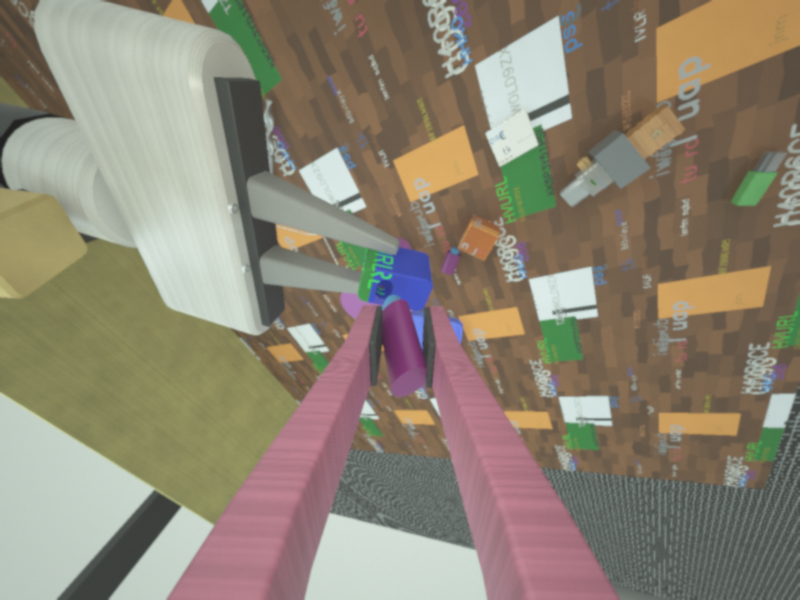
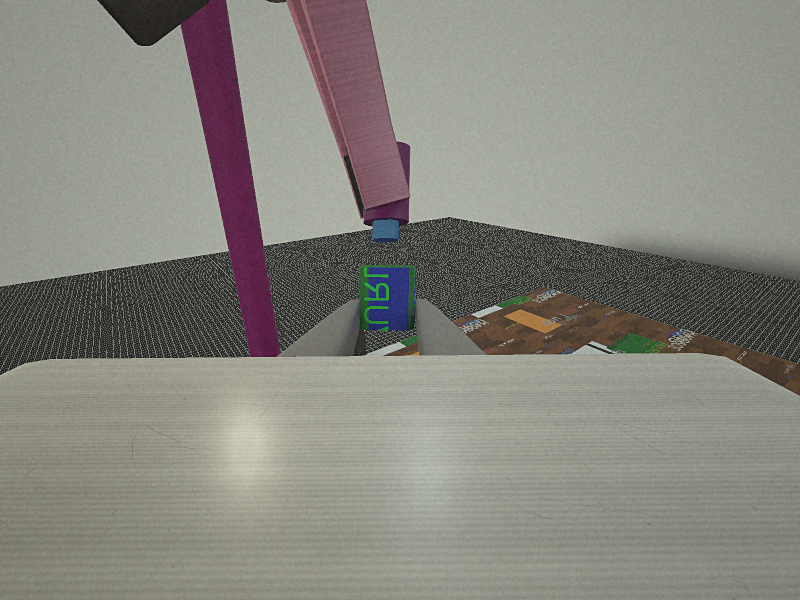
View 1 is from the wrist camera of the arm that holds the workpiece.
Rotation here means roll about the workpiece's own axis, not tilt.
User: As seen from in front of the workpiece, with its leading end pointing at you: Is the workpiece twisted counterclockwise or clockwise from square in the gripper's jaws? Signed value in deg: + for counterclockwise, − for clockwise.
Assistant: 23
